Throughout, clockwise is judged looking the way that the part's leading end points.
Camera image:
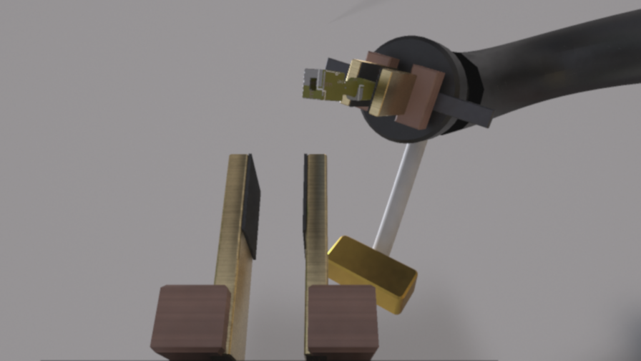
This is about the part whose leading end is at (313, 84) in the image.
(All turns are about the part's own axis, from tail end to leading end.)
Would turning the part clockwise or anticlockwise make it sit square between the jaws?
anticlockwise

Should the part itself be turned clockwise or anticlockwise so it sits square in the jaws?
anticlockwise

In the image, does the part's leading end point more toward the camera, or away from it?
toward
